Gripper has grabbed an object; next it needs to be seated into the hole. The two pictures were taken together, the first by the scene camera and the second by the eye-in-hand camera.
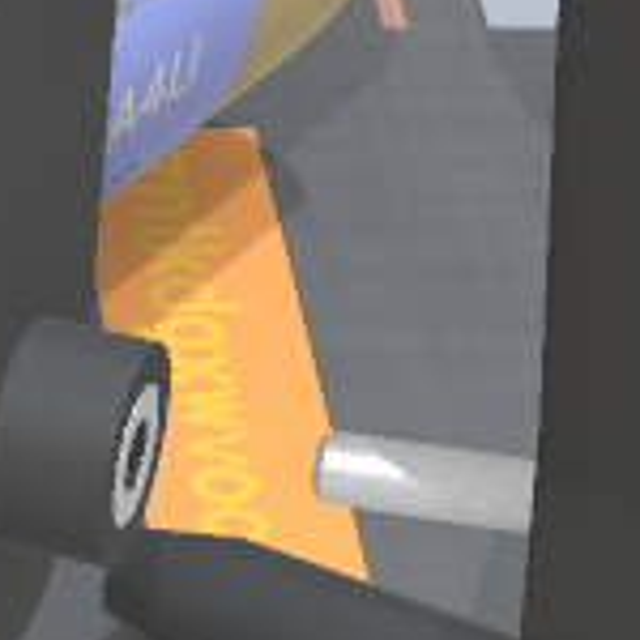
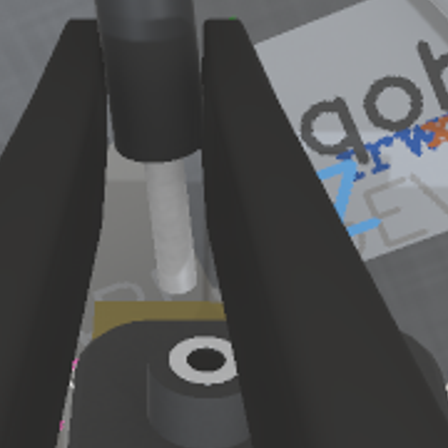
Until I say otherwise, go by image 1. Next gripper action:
Swing the object's rear end 5° down in the image and 4° toward the camera, pivoting on its leading end. Shift the object 1.7 mm down in the image and 2.5 mm toward the camera. Then slide it straight in.
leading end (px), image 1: [315, 465]
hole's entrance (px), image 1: [135, 455]
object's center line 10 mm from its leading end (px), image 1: [497, 491]
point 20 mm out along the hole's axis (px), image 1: [489, 536]
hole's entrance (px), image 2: [206, 359]
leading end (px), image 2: [178, 286]
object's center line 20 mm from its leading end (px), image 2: [158, 121]
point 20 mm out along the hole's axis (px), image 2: [209, 200]
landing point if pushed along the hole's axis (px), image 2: [178, 359]
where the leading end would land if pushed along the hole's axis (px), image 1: [151, 428]
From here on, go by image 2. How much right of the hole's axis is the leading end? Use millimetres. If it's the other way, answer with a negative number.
-3.0
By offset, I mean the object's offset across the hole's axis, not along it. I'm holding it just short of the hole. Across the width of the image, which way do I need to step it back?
To the right.
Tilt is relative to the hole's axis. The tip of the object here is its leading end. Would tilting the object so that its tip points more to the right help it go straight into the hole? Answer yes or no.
no
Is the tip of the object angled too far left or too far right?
Too far right
